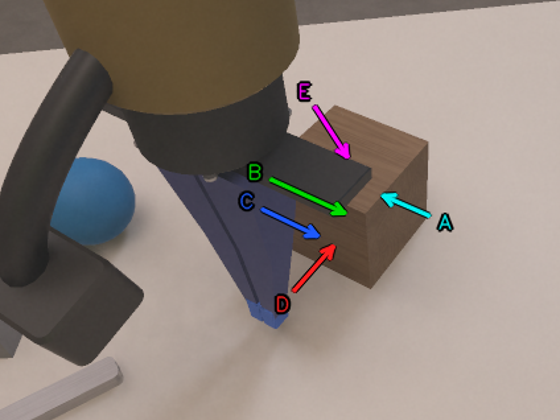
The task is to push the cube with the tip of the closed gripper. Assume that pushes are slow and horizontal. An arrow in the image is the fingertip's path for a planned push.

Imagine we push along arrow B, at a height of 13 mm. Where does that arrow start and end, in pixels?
From (271, 179) to (344, 212)

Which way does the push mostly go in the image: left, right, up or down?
right

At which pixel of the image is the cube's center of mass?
(352, 195)

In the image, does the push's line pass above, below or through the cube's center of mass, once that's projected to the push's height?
Through it

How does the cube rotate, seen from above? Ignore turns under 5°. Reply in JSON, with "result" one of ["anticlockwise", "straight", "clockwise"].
{"result": "straight"}
